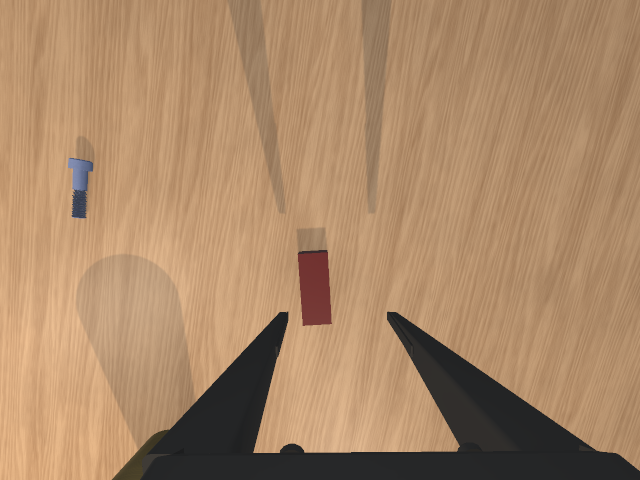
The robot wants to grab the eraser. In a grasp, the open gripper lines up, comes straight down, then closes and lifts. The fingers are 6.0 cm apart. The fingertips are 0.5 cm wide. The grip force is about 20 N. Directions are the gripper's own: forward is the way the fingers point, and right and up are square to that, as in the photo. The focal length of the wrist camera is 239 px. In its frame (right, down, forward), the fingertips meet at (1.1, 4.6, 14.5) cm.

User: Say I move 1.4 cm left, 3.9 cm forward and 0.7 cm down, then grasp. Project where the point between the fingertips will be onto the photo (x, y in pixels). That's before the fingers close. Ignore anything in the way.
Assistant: (315, 301)

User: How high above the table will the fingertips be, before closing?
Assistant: 0.4 cm

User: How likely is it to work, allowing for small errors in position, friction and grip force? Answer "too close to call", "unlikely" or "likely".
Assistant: likely

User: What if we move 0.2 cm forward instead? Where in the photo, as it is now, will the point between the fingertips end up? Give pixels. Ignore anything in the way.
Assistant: (337, 314)
